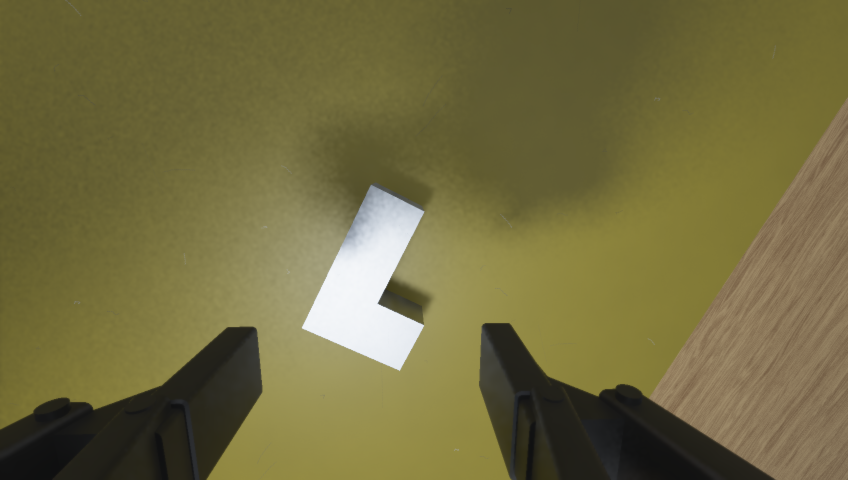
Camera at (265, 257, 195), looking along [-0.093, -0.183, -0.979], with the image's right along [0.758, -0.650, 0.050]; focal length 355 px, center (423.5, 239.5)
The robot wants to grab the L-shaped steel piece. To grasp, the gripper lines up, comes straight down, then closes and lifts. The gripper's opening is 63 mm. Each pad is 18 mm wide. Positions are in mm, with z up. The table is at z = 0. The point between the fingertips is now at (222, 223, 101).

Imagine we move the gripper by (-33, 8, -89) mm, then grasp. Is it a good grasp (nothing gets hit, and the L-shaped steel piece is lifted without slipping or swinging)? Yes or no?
No

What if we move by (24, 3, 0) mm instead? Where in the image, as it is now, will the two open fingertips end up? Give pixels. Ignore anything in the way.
(314, 300) and (537, 298)
